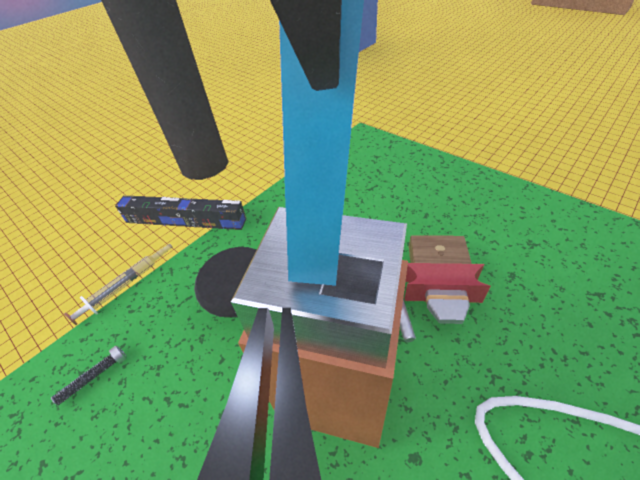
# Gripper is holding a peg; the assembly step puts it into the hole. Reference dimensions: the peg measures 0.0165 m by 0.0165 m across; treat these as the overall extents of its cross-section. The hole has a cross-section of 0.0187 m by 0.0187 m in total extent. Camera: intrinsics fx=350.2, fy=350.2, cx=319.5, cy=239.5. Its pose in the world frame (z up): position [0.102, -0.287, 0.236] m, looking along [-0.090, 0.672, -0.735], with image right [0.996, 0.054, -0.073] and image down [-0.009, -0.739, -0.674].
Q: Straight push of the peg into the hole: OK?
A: No. Swing the peg's tail end 6° left and 6° to the near side, pivoting on its lower end. Turn it 10° clockwise, as seen from its tail end. Move the peg 14 mm right and 4 mm to the near side. Then guide it straight in.

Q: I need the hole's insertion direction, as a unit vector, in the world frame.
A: [0.00, 0.00, -1.00]

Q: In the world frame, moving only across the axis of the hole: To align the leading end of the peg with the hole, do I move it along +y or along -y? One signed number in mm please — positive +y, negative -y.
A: -3

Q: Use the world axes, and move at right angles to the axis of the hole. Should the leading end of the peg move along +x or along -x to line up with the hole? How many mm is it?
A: 14 mm +x

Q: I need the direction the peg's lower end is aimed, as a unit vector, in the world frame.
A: [-0.10, -0.12, -0.99]
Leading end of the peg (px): (314, 266)
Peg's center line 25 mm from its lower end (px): (316, 210)
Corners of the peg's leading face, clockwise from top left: (294, 249), (337, 252), (335, 285), (288, 281)
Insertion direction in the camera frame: [0.07, 0.67, 0.74]
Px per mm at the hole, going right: 2.8
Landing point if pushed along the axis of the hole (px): (314, 269)
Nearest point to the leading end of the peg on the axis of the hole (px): (352, 273)
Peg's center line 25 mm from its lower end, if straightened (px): (307, 216)
